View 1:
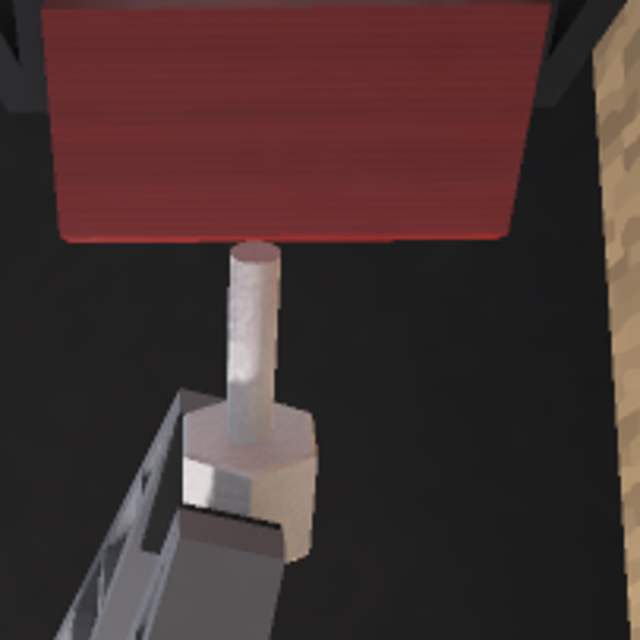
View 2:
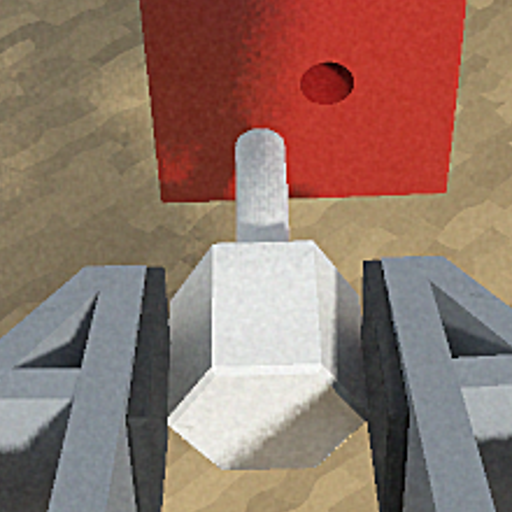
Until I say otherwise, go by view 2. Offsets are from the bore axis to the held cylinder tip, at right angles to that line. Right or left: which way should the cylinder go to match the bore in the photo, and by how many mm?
Right, 7 mm

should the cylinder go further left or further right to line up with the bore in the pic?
further right

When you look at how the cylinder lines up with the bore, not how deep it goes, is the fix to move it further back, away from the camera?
Yes
